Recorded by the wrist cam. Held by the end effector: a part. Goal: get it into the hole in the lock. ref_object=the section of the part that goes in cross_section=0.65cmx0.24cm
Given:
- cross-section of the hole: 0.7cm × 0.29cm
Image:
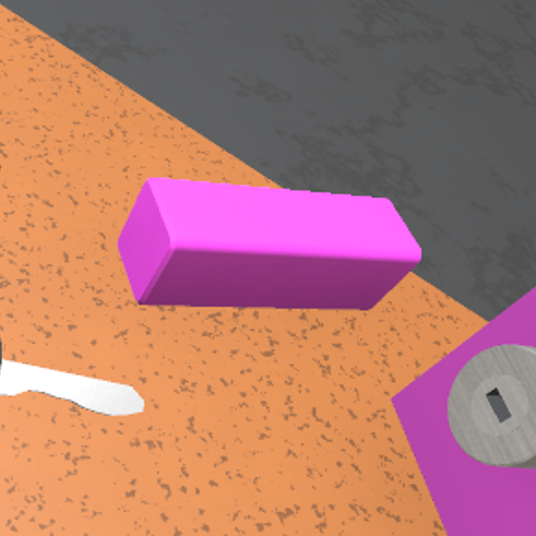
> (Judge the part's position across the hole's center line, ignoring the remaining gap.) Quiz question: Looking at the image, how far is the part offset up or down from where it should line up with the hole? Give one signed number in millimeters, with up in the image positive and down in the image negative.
-6.1 mm
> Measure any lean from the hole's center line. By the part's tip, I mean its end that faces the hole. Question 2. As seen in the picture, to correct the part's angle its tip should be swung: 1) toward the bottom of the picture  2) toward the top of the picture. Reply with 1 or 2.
2
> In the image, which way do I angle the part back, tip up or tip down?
Tip up
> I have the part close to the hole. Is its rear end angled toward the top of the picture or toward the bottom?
Top
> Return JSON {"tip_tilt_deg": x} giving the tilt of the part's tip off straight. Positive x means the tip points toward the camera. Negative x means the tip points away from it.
{"tip_tilt_deg": 4.9}
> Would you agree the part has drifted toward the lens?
No
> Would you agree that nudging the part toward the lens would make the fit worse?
No
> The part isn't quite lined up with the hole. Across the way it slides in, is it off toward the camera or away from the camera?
away
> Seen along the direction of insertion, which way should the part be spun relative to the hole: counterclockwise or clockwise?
It should be spun counterclockwise.
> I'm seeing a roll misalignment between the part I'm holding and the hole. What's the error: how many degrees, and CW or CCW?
30.6° CW
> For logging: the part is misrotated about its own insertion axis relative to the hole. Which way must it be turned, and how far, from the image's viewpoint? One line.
counterclockwise 30.6 degrees
